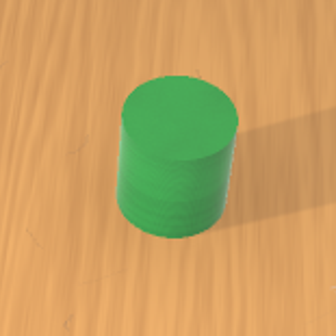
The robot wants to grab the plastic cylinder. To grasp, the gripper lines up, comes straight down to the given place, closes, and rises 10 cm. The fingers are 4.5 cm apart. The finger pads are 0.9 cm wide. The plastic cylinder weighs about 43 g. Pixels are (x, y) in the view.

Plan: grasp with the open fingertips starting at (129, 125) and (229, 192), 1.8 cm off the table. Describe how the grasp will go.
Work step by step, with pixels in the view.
Way in: clear.
The fingers overlap it by 2.3 cm from their tips.
Width at the pads: 3.8 cm
Once gripped, the pads press on it head-on.
Weight: about 43 g
Center of mass: (175, 157), 0.3 cm horizontally from the middle of where it's gripped
The pads can hold that.
Answer: It's held firmly, and lifts cleanly.
